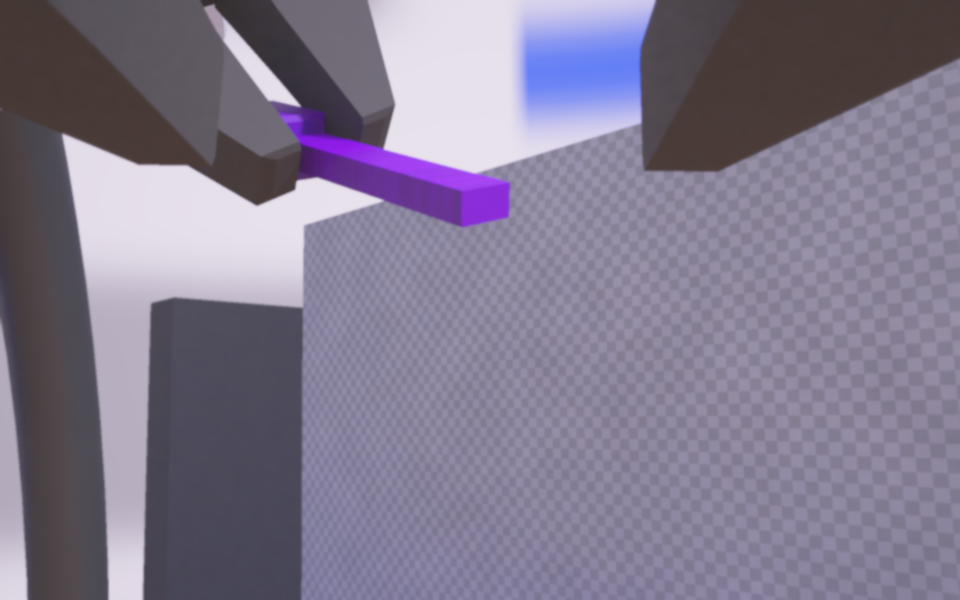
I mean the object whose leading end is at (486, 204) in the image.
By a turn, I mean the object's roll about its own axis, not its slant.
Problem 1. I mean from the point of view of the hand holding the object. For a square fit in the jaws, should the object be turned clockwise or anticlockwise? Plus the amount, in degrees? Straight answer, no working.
Clockwise, 13°
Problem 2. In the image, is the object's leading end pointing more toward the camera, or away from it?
Toward
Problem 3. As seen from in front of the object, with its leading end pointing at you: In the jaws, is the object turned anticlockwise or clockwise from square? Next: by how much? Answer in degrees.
Clockwise, 13°
